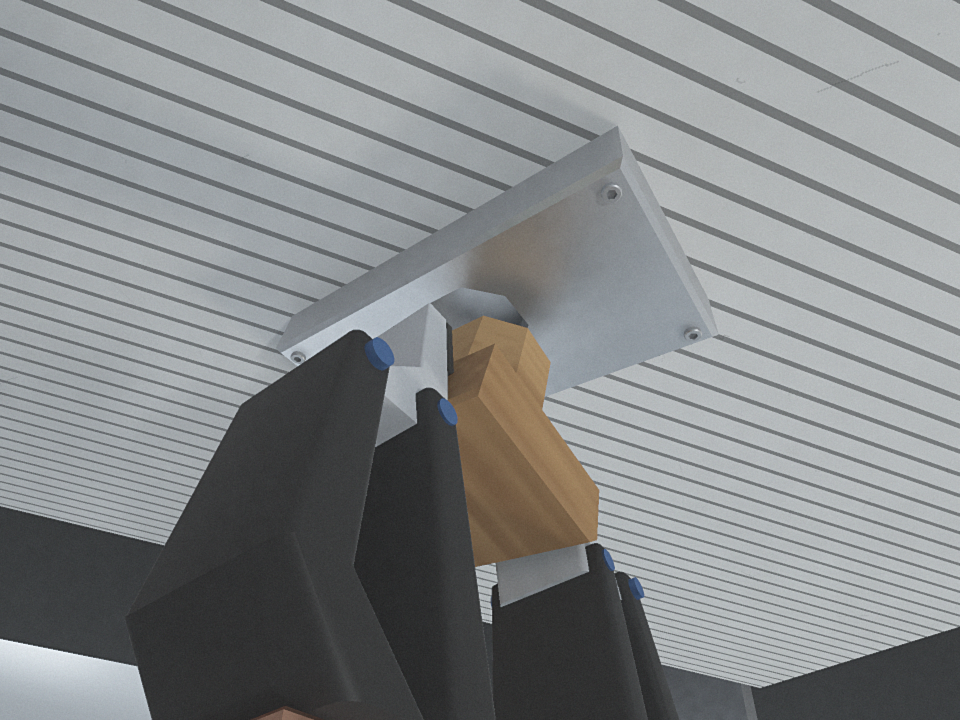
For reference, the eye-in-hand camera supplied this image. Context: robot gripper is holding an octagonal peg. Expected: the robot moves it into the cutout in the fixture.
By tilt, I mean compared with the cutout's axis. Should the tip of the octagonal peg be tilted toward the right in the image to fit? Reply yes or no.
no
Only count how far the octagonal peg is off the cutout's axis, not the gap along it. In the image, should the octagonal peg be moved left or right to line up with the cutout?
Left
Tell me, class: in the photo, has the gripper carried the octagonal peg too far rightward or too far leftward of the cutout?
It has carried it too far rightward.
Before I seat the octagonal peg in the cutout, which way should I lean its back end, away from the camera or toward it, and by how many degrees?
Away from the camera, by 9 degrees.
